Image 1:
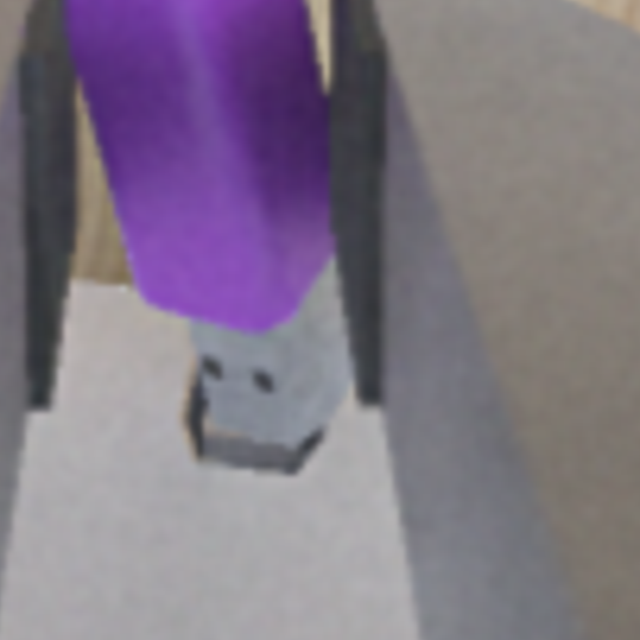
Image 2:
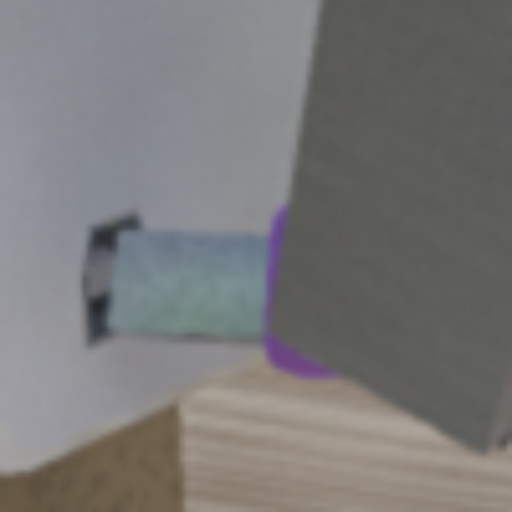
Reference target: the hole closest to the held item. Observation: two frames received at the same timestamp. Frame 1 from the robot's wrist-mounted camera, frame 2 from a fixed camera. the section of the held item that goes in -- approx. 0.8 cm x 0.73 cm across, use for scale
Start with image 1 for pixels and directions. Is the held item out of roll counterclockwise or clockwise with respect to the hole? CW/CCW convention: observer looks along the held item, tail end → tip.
clockwise

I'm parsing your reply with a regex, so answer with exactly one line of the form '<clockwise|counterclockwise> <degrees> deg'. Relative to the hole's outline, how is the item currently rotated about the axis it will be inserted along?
clockwise 19.4 deg

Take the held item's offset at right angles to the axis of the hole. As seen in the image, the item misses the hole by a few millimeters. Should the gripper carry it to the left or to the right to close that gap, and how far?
To the left, 1.7 mm

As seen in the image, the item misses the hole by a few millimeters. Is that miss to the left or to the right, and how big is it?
To the right, 1.7 mm

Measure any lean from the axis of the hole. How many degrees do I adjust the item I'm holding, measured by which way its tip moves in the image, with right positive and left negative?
-10.5°

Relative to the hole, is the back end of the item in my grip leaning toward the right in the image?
No
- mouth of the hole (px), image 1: [254, 417]
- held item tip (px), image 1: [281, 397]
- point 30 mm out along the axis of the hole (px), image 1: [257, 51]
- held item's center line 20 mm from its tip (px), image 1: [222, 158]
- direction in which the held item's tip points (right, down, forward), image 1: [0.18, 0.78, 0.60]
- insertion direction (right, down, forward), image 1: [0.00, 0.78, 0.63]
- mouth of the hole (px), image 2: [116, 276]
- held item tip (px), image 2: [129, 284]
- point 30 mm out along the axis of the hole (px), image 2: [487, 312]
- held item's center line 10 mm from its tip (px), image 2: [261, 289]
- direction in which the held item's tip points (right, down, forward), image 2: [-0.97, -0.06, 0.23]
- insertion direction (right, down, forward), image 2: [-0.91, -0.11, 0.39]
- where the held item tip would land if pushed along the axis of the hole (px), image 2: [104, 282]
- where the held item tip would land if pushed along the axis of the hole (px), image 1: [280, 419]
